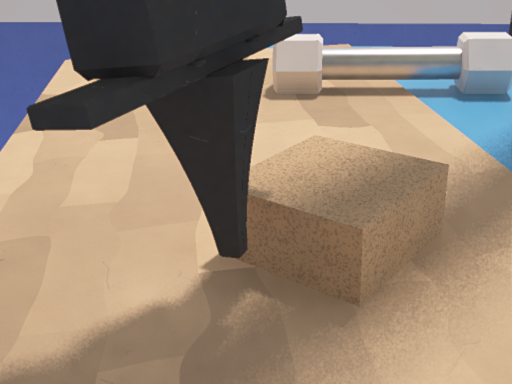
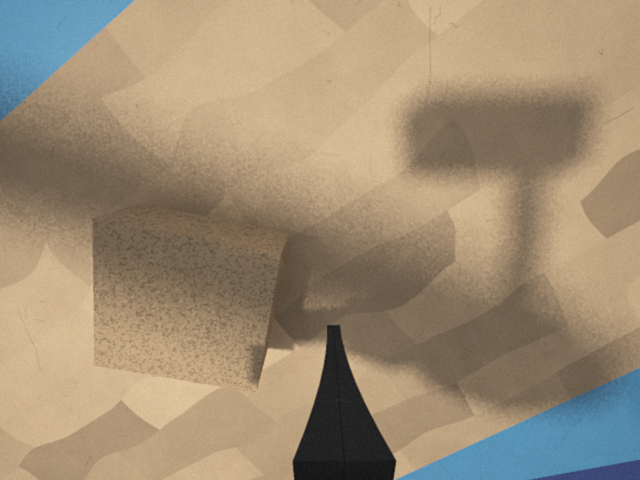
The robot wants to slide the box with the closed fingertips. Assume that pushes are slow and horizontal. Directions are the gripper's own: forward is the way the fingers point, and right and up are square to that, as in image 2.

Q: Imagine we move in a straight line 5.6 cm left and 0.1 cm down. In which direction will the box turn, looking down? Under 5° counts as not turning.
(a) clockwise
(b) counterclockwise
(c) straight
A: a

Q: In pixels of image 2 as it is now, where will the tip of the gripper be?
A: [207, 334]

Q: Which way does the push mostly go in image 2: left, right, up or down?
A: left

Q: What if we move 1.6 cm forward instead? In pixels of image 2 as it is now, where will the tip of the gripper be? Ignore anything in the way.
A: [332, 308]

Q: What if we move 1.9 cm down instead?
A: [333, 362]

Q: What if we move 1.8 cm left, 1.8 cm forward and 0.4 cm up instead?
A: [294, 299]

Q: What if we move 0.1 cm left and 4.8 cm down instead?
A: [331, 404]

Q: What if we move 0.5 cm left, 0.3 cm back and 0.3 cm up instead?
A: [322, 330]

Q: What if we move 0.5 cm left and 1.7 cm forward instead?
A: [321, 307]
